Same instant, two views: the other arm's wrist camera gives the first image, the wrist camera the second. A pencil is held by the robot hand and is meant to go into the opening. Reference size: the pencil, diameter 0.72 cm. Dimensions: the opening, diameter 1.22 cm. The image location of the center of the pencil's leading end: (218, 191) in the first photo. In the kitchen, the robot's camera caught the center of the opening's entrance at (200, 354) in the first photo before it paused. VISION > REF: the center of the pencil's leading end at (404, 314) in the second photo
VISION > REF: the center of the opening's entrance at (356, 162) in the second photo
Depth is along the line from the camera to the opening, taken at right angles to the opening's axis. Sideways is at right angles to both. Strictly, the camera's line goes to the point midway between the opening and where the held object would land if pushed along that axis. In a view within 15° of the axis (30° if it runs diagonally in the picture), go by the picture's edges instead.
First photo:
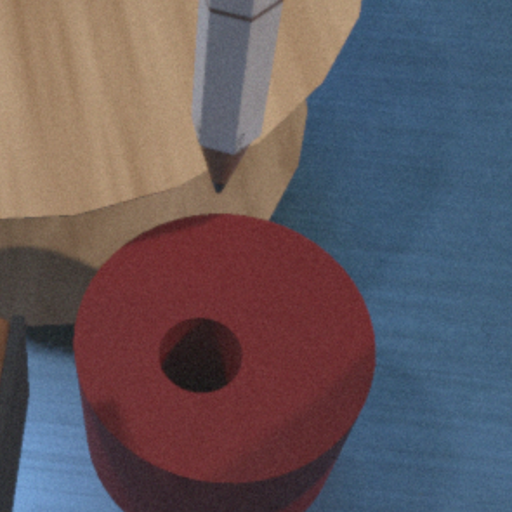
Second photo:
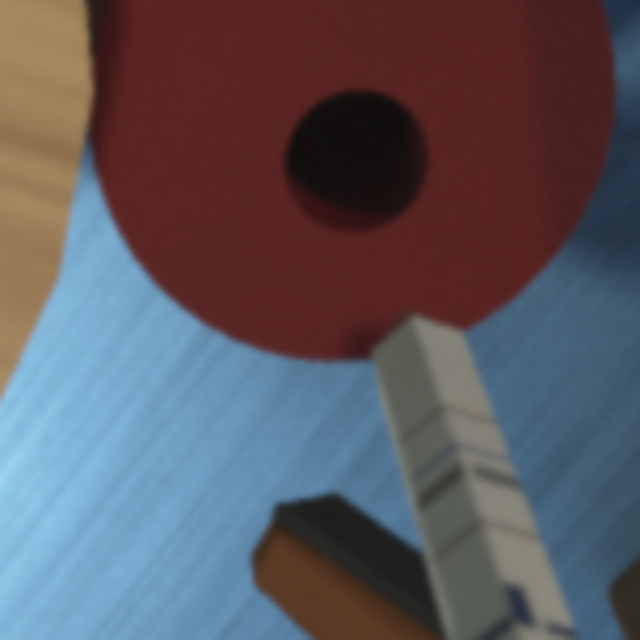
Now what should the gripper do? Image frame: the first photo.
It's lined up and straight, so guide it straight in.
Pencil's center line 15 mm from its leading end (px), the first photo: (228, 99)
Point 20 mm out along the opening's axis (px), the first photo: (207, 286)
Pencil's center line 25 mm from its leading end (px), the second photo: (444, 437)
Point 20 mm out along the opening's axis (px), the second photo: (378, 231)
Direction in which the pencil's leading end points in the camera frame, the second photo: [0.00, -0.50, 0.86]
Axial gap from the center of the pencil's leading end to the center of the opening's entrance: 41 mm
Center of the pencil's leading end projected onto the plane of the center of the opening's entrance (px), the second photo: (355, 161)
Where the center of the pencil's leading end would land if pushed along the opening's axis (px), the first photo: (200, 353)
